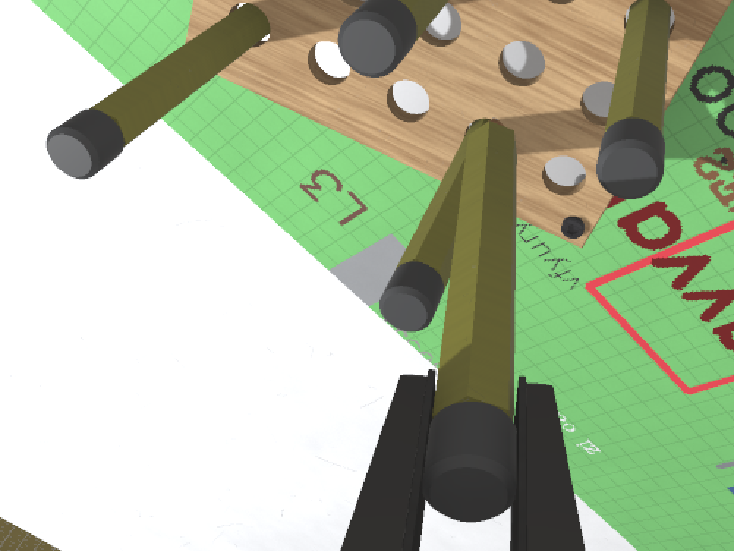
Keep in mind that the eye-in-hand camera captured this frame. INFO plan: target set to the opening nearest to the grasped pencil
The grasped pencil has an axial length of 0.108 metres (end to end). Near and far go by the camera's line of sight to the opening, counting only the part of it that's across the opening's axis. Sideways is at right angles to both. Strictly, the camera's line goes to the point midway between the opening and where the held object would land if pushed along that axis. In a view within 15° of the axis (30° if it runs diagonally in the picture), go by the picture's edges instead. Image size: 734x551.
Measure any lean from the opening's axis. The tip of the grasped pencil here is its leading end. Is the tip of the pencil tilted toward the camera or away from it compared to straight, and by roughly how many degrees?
Away from the camera, 4°
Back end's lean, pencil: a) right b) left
a
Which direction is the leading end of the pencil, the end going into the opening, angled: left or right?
left
